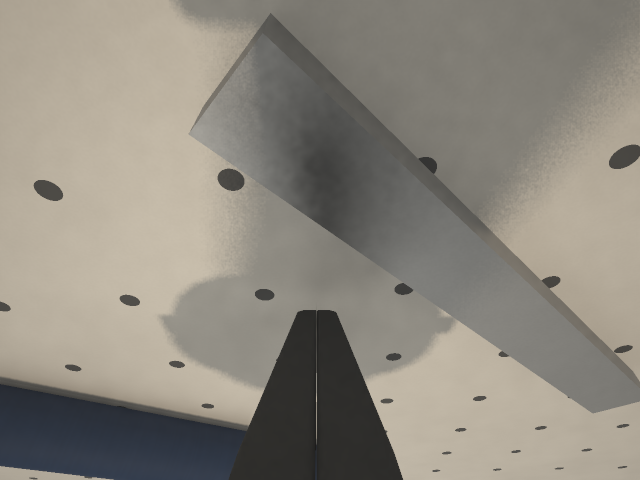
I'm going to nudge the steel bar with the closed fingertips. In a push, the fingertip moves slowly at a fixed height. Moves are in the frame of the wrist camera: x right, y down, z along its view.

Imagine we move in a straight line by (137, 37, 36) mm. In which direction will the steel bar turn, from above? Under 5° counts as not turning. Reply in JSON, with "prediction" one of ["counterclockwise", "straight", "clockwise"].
{"prediction": "counterclockwise"}
